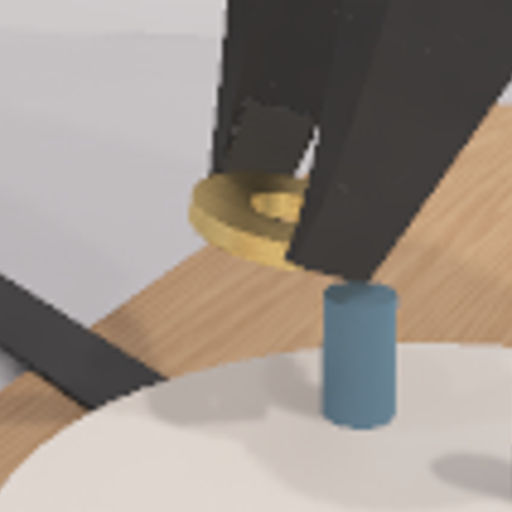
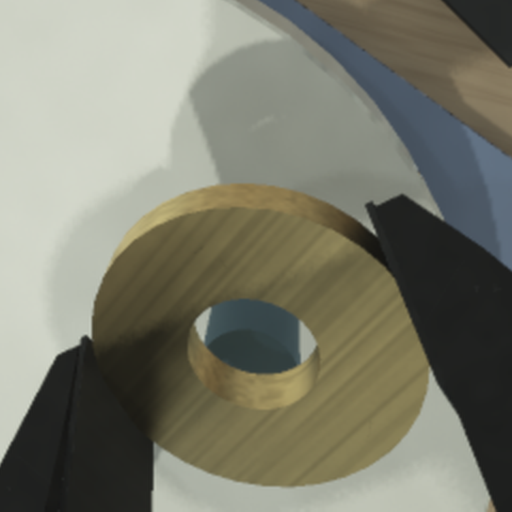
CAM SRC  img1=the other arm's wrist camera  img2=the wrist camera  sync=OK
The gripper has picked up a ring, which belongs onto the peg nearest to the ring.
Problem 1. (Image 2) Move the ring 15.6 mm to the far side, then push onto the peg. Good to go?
Not yet. Swing the ring's rear end 10° to the near side, pivoting on its leading end. Then make that move, and guide it straight on.
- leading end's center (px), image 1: x=284, y=232
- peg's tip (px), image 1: x=360, y=293
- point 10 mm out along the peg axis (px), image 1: x=360, y=246
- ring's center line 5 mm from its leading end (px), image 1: x=288, y=209
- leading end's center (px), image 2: x=255, y=323
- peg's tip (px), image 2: x=248, y=378
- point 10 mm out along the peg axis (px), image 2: x=244, y=426
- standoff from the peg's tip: 11.7 mm
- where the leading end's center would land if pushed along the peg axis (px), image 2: x=260, y=277
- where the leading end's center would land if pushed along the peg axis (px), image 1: x=284, y=286
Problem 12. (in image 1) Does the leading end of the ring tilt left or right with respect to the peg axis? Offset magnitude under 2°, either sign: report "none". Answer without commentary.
left
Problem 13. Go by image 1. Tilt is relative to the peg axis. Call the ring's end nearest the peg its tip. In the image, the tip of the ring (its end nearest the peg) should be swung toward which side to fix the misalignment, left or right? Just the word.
right
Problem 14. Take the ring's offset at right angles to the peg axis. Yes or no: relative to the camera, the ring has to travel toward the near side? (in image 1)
Yes
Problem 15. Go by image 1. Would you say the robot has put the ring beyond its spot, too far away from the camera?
Yes
